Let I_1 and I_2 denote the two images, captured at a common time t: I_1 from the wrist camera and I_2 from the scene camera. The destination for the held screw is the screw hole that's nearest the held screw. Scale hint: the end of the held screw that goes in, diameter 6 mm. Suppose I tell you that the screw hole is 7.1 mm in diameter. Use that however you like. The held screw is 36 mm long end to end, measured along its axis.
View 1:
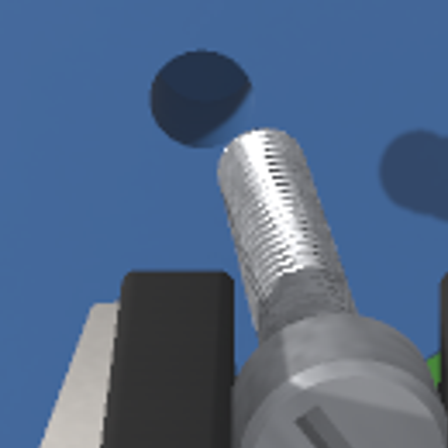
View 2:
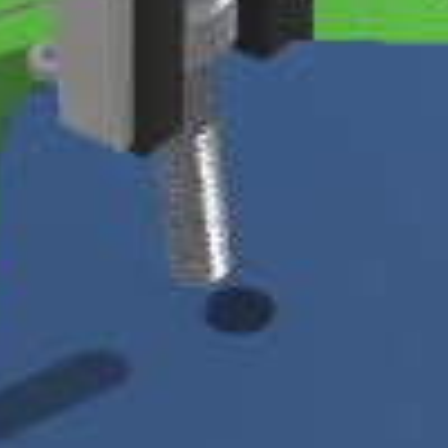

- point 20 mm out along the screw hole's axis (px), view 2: [240, 143]
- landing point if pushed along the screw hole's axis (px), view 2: [199, 326]
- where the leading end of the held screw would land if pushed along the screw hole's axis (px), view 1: [262, 121]
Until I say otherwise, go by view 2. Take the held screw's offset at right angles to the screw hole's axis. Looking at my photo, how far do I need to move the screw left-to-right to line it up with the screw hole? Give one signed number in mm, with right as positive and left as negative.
+3.7 mm
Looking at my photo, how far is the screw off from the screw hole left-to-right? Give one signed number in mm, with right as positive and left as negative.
-3.7 mm
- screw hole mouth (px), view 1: [202, 99]
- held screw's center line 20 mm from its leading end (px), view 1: [305, 318]
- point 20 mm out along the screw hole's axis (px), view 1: [191, 236]
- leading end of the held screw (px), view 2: [199, 266]
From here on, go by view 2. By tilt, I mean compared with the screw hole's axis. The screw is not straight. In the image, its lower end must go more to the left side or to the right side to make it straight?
left
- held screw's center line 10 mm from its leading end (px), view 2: [191, 190]
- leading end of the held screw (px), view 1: [261, 168]
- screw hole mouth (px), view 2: [238, 310]
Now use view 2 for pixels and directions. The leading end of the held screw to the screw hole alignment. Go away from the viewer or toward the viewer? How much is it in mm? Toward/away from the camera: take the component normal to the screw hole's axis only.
2.4 mm away
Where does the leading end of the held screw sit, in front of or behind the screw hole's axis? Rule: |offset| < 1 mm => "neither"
in front
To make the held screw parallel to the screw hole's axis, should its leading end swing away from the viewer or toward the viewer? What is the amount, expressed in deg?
6° toward
